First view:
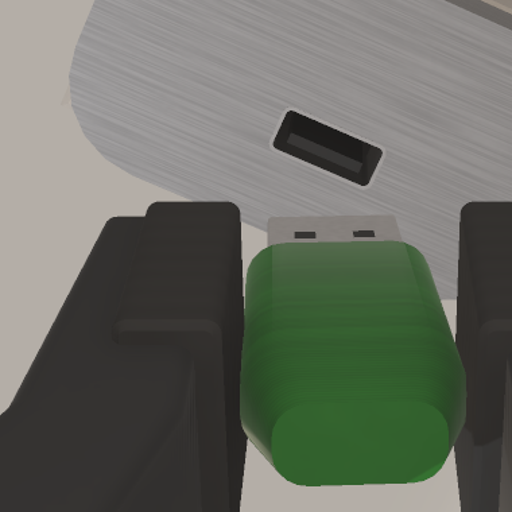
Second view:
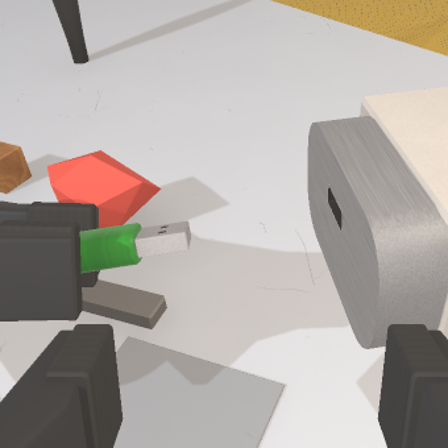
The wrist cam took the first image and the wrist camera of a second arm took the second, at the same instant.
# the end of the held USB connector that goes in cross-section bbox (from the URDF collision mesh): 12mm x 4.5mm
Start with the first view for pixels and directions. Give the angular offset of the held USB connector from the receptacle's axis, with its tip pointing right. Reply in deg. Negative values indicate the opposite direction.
-3

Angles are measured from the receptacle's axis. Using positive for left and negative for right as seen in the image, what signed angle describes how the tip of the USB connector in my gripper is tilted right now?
3°

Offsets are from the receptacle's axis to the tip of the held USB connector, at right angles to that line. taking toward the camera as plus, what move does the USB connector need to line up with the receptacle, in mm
-2 mm

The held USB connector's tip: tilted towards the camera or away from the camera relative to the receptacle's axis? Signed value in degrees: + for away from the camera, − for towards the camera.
2

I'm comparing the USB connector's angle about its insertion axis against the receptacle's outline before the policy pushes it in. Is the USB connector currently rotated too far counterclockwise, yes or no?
Yes.
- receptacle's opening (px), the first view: (327, 148)
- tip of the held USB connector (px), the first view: (331, 238)
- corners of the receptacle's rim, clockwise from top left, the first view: (288, 108), (384, 150), (366, 187), (271, 146)
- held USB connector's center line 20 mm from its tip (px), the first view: (343, 319)
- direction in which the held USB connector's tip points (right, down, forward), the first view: [-0.06, -0.19, 0.98]
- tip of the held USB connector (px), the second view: (188, 234)
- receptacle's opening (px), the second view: (334, 207)
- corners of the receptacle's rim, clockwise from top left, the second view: (328, 184), (342, 214), (341, 232), (327, 201)
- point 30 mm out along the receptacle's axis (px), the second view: (212, 224)
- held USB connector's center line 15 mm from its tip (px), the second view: (127, 244)
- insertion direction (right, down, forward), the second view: [0.99, -0.14, 0.07]
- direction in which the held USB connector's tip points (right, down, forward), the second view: [0.99, -0.15, 0.01]
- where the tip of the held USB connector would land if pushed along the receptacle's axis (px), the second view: (334, 214)
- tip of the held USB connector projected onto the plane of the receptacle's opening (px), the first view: (335, 132)

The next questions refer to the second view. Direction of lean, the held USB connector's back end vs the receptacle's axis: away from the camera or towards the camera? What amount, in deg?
4° away

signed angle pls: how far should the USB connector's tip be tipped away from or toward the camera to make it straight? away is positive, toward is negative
+4°
